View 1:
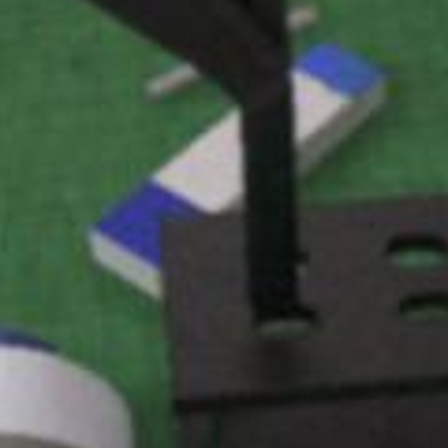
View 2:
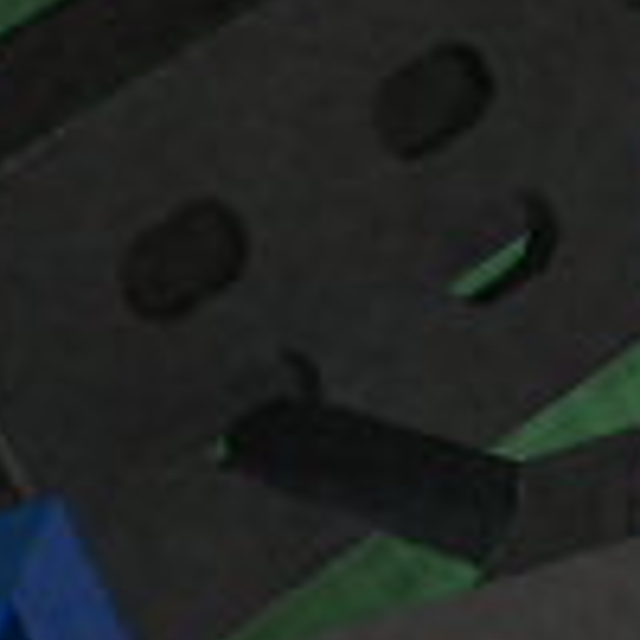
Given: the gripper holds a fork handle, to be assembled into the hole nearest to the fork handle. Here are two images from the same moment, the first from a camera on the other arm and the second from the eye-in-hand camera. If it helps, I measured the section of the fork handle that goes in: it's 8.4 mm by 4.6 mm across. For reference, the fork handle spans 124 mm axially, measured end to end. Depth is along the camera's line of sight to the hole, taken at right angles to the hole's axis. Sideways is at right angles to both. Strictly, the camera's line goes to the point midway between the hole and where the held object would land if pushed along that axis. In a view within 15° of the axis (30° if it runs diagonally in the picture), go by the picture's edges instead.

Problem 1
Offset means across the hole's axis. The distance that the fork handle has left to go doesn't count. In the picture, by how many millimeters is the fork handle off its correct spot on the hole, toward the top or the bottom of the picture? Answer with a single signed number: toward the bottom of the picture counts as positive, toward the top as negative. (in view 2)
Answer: +2 mm
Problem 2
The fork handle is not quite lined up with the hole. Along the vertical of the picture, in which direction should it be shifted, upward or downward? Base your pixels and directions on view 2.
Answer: Upward
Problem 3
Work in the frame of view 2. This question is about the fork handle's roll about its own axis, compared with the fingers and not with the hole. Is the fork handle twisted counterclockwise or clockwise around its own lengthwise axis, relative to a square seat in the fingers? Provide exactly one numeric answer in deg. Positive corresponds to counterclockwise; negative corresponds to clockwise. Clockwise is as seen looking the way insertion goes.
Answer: +4
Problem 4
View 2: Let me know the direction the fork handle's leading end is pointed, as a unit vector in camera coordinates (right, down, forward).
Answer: [-0.54, -0.08, 0.84]
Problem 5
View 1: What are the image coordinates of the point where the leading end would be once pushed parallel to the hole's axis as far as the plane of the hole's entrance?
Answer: x=273, y=322
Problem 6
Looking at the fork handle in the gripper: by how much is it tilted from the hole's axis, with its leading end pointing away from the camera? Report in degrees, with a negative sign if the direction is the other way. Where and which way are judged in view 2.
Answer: +1
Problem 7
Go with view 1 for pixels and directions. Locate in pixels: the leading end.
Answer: x=273, y=315
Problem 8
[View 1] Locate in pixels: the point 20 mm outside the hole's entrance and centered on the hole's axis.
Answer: x=284, y=239
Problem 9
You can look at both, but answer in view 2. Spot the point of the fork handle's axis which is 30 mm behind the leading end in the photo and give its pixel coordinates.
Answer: x=438, y=493
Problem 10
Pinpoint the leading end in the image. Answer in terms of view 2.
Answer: x=251, y=428
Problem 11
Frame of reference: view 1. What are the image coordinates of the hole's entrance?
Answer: x=285, y=321
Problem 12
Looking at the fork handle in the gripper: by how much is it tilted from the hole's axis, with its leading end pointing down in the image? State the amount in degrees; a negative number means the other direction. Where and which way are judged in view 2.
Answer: +1
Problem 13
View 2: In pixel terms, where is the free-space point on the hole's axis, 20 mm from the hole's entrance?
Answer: x=383, y=454
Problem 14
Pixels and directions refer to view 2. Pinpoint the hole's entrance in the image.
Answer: x=262, y=410
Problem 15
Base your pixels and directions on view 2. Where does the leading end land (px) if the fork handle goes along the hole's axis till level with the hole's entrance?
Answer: x=241, y=425
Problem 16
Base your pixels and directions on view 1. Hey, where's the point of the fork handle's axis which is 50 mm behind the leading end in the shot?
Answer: x=266, y=82
